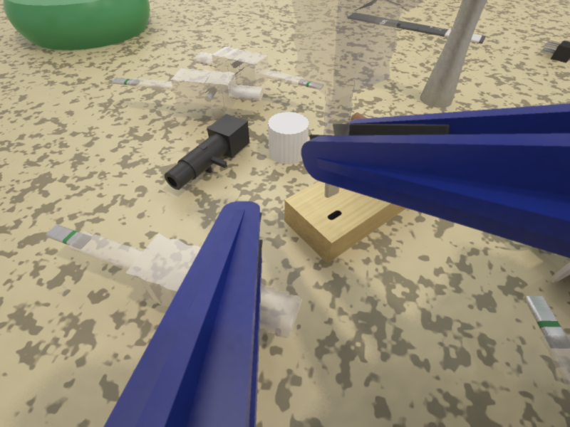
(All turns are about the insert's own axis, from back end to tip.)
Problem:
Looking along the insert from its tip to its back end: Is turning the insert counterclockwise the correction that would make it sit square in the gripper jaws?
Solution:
no
